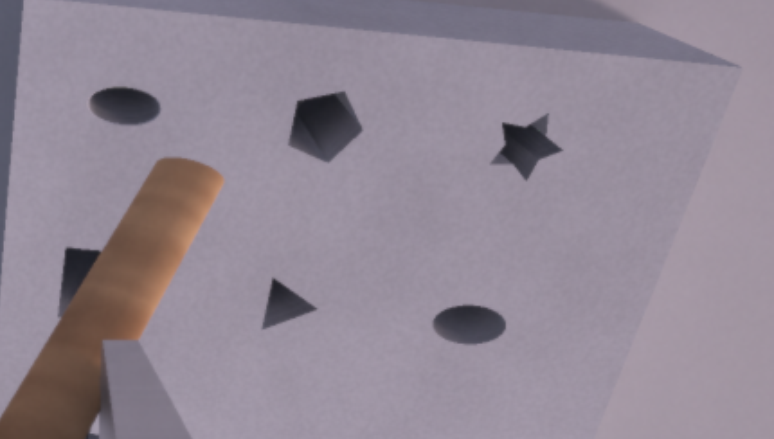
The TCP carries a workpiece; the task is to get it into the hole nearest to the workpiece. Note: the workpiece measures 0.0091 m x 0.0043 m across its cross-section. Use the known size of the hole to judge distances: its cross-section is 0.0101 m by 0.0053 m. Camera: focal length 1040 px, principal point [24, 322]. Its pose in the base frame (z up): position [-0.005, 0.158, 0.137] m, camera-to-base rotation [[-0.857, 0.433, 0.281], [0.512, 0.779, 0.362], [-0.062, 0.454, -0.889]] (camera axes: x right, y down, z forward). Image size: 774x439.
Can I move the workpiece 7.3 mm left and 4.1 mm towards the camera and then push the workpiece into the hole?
Not yet. Swing the workpiece's tail end 28° right and 19° towards the camera, pivoting on its tip. Roll it 4° clockwise, as seen from its tail end. Then make that move, and push it straight in.

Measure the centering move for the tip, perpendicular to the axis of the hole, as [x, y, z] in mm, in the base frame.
[5.7, -6.2, 0.0]

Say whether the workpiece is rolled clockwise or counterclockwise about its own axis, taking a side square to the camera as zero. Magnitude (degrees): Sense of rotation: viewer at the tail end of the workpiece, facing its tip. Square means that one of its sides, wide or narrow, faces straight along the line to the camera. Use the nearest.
21° counterclockwise

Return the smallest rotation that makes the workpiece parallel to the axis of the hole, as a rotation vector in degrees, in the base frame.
[7, -32, 0]

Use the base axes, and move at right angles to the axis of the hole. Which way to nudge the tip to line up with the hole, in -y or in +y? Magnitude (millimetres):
6.2 mm -y
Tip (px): [191, 169]
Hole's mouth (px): [123, 106]
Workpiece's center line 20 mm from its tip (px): [128, 278]
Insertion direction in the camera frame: [0.06, -0.45, 0.89]
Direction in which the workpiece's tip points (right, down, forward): [0.45, -0.70, 0.55]
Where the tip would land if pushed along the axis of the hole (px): [180, 124]
